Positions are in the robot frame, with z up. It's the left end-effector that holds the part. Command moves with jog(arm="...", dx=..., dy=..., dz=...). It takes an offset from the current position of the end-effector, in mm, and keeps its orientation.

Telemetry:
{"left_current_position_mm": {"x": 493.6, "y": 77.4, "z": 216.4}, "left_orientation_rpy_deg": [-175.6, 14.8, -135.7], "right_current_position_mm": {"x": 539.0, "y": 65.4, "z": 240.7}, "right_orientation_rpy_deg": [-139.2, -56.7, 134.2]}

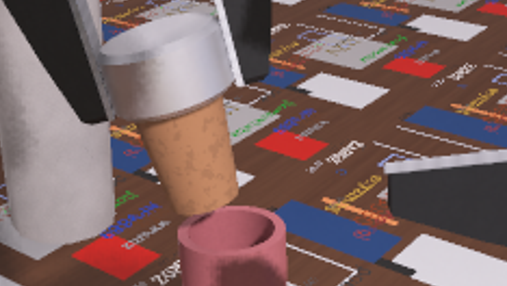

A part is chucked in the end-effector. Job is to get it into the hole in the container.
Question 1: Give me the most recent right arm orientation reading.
[-139.2, -56.7, 134.2]
